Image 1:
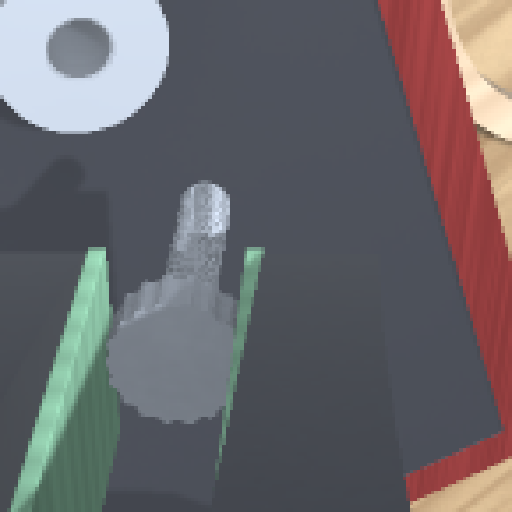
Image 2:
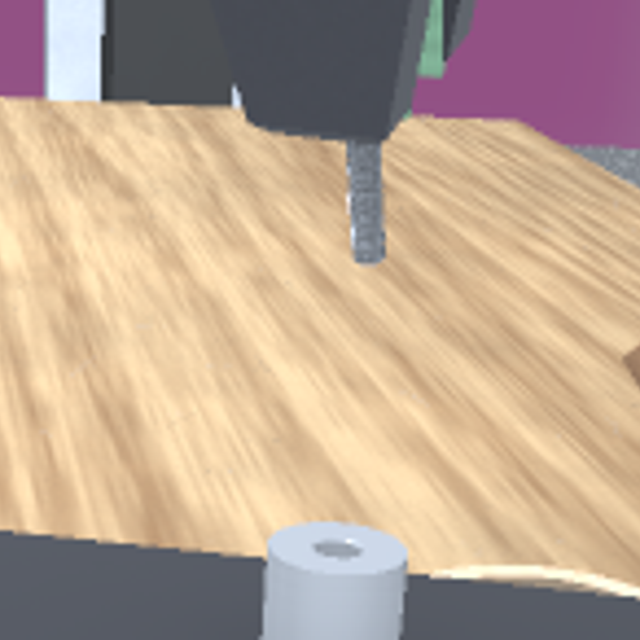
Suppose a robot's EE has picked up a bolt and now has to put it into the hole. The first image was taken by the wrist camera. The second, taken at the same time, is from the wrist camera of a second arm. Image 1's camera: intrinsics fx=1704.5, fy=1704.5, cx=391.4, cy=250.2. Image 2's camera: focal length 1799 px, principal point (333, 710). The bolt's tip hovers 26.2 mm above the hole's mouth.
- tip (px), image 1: (205, 203)
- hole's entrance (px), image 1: (80, 50)
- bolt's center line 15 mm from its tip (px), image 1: (181, 334)
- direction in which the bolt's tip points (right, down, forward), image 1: [-0.01, -0.48, 0.88]
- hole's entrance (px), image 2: (338, 547)
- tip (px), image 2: (369, 257)
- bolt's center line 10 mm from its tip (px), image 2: (363, 150)
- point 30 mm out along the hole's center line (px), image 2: (365, 220)
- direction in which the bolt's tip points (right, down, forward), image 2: [0.06, 0.72, 0.69]
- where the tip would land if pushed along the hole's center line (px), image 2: (344, 537)
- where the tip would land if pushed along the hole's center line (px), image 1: (119, 40)

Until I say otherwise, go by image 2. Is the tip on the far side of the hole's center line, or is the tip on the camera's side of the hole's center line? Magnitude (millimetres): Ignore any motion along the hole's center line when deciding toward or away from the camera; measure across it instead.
far side, 2.8 mm

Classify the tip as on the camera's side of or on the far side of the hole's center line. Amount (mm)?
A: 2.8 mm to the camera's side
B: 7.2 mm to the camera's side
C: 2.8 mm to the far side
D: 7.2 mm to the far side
C

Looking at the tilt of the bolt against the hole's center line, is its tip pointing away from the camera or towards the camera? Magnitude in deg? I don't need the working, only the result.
away, 17 degrees

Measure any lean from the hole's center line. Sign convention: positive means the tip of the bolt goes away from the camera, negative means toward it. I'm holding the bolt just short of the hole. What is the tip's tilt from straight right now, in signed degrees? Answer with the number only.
17

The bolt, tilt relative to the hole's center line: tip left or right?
right

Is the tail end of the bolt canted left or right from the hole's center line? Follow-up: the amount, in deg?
left, 7 degrees

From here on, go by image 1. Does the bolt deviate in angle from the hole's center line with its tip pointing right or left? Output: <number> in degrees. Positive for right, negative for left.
17
